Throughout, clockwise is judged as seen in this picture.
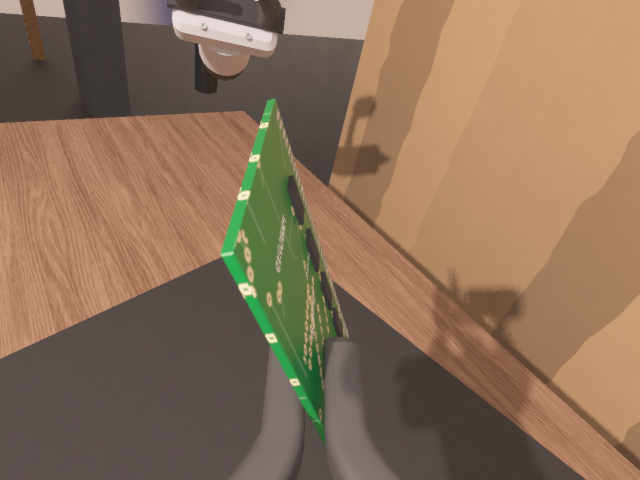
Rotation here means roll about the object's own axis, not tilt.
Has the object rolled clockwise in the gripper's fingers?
No
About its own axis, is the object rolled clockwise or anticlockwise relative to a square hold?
Anticlockwise
